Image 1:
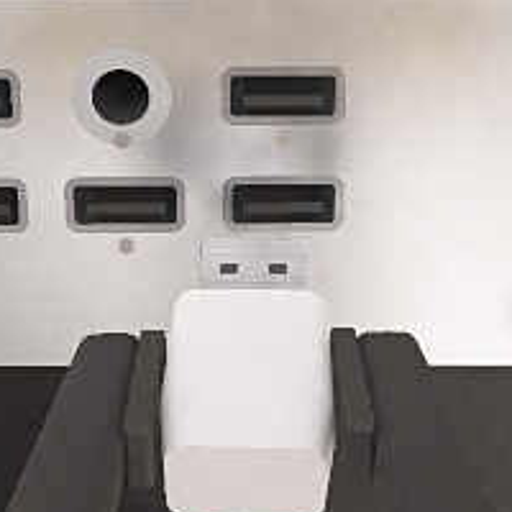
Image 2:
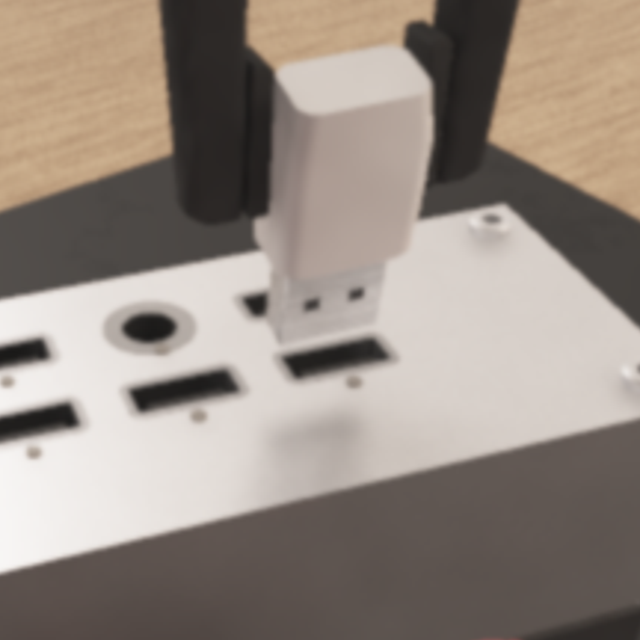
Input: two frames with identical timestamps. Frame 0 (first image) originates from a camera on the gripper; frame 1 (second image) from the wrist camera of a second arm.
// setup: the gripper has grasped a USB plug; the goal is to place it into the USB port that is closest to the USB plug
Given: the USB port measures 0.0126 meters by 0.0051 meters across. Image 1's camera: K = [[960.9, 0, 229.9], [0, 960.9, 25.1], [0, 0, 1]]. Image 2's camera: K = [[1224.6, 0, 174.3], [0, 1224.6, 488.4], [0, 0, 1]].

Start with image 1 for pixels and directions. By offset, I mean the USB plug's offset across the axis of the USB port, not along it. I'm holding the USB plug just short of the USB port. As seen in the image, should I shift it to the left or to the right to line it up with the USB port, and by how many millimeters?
To the right, 4 mm

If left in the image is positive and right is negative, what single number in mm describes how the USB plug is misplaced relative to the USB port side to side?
+4 mm

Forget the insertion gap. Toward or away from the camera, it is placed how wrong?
Too far away from the camera

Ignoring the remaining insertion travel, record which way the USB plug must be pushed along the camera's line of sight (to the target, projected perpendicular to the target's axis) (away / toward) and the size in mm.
Toward, 3 mm

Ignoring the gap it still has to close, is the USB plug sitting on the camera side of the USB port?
No

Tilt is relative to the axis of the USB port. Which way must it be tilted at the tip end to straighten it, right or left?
left

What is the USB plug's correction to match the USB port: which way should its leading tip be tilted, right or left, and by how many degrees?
Left, 3 degrees

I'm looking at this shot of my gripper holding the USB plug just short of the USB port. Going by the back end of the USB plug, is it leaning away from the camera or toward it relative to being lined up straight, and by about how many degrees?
Away from the camera, 10°

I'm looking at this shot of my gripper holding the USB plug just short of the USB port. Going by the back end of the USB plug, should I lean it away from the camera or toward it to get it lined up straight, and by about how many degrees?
Toward the camera, 10°
